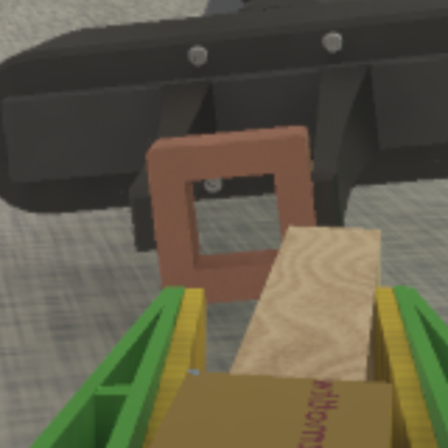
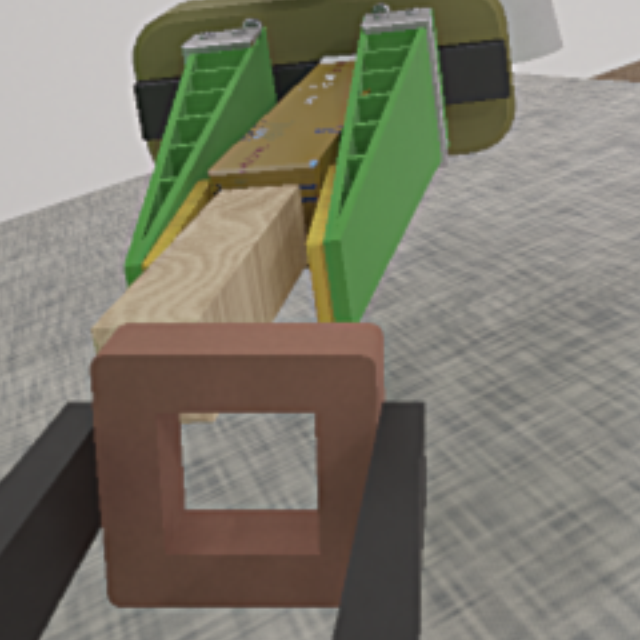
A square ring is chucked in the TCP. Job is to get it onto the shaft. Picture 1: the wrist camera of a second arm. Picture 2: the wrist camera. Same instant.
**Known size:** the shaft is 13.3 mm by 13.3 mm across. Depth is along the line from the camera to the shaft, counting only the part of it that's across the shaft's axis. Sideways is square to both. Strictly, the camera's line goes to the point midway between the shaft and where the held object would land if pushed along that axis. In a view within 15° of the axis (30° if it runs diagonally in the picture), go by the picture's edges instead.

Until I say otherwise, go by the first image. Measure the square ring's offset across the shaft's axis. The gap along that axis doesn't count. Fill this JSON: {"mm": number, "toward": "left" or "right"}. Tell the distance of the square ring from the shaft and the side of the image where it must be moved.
{"mm": 17.3, "toward": "right"}

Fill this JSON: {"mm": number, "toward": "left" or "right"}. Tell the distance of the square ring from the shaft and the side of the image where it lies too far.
{"mm": 17.3, "toward": "left"}

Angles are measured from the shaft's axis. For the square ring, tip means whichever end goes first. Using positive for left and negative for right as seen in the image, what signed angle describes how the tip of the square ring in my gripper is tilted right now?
-3.9°

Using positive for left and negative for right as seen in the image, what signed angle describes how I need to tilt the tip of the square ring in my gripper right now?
3.9°
